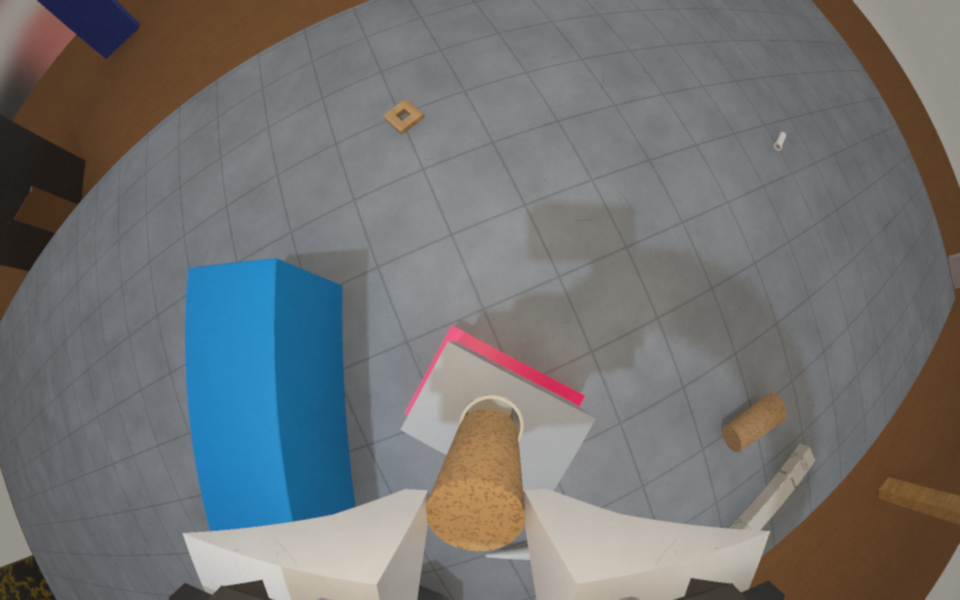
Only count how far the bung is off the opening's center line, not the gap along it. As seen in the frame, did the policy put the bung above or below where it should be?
Above
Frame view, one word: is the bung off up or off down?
up
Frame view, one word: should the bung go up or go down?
down
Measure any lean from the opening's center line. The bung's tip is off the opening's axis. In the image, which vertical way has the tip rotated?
Up
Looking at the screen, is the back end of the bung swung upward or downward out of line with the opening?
downward
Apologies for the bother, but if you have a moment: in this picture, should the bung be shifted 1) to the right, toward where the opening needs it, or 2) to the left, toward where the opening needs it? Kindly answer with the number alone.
1
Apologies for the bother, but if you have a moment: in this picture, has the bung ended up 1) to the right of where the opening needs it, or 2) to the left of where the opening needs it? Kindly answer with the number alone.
2
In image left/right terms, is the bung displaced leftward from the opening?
Yes
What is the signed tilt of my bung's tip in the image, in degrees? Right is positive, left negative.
4°
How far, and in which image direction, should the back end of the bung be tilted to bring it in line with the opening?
4° to the right
